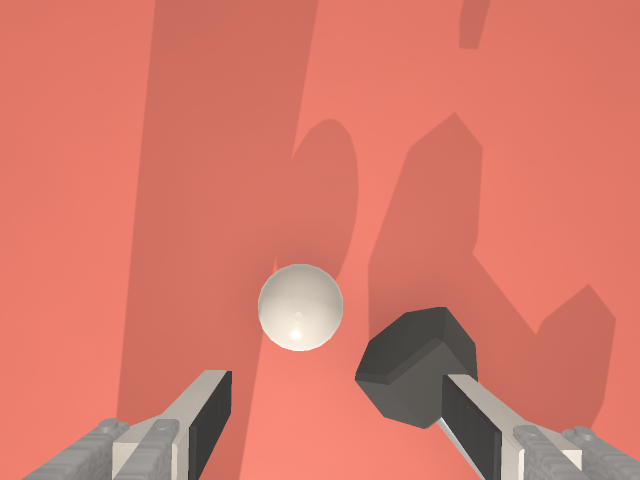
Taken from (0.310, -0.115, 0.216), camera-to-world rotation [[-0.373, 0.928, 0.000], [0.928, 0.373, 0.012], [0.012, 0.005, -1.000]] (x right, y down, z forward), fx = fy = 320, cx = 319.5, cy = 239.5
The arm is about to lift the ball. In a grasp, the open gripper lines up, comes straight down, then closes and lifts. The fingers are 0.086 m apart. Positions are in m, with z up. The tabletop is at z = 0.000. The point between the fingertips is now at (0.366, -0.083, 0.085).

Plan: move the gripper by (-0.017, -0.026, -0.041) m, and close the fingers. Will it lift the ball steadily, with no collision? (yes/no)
no
